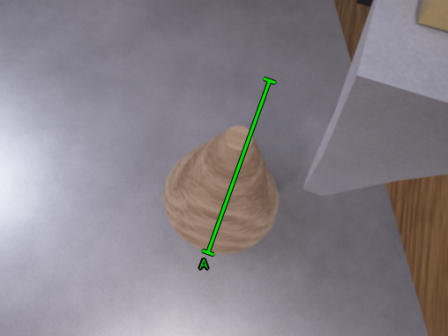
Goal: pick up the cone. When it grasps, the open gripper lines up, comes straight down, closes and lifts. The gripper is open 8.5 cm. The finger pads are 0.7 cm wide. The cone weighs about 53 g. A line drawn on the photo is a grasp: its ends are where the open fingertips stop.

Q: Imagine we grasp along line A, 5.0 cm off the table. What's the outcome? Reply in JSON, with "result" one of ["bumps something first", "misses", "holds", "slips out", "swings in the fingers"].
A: {"result": "holds"}
